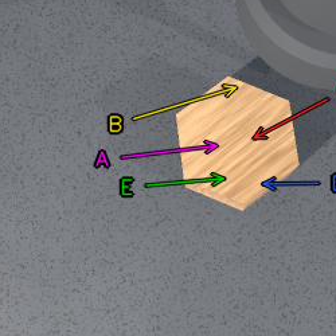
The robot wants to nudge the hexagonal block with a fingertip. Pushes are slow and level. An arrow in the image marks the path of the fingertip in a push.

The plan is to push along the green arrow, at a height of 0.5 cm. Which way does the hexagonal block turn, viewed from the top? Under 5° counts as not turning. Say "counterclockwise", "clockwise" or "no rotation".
counterclockwise
